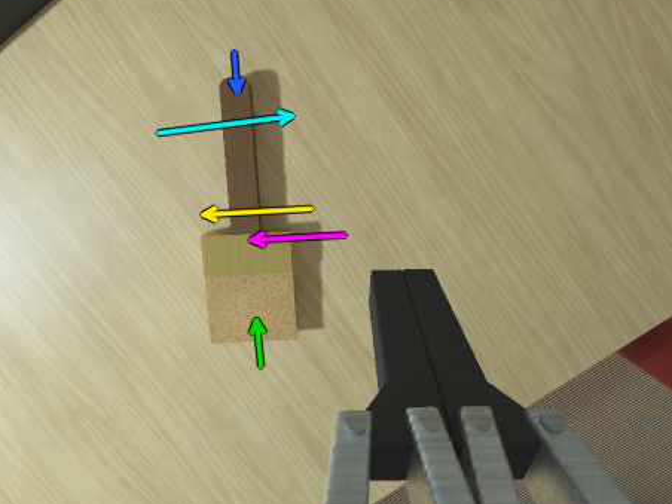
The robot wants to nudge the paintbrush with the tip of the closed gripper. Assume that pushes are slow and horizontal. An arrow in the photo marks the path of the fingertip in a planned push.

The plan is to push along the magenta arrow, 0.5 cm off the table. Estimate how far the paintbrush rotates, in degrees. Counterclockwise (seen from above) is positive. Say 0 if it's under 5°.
0
